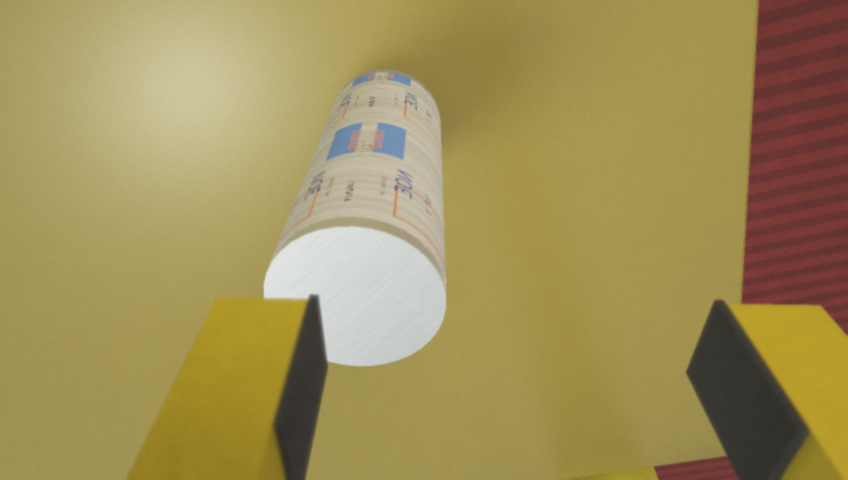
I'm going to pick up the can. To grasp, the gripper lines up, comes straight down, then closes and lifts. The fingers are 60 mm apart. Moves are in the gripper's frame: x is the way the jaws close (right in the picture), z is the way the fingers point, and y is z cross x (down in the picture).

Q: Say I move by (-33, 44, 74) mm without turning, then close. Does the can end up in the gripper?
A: Yes.

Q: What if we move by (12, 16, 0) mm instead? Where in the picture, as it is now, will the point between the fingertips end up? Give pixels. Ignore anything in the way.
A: (572, 402)

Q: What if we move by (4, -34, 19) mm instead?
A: (540, 86)

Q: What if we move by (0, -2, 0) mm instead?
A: (511, 326)

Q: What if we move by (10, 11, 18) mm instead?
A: (545, 310)

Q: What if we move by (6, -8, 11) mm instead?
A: (544, 255)

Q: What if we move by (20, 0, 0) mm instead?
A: (634, 337)

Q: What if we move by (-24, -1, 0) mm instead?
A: (359, 327)
